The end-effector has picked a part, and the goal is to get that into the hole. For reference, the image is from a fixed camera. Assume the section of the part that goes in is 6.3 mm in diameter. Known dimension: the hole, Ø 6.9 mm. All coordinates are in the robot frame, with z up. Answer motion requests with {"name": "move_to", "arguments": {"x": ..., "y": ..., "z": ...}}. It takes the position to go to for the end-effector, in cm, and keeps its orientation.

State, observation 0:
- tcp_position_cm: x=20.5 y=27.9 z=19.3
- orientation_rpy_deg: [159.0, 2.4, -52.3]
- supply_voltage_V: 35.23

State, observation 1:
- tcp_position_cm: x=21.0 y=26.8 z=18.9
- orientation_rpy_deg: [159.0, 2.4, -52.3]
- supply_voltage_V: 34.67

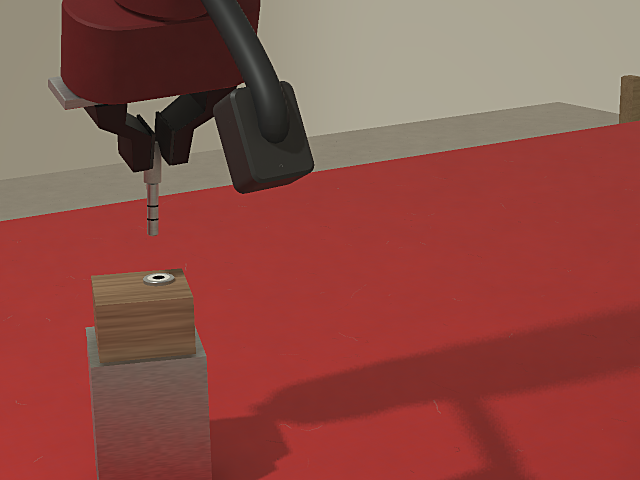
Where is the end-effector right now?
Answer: x=21.0 y=26.8 z=18.9
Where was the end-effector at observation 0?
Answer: x=20.5 y=27.9 z=19.3
